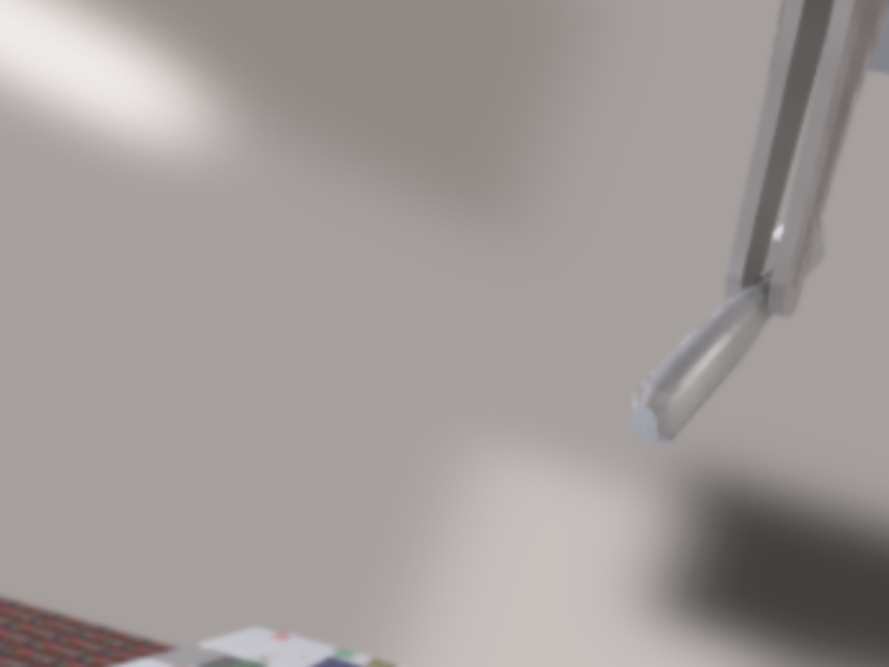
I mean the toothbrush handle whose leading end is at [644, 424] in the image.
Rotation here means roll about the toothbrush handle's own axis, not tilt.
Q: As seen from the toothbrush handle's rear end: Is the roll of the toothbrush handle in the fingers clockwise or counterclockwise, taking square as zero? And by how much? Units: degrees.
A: clockwise, 7 deg
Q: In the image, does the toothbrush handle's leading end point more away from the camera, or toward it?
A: toward
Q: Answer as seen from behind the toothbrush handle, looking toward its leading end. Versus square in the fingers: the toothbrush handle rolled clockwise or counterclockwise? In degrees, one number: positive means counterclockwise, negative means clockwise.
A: -7
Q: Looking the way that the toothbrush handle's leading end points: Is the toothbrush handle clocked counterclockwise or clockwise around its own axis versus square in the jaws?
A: clockwise
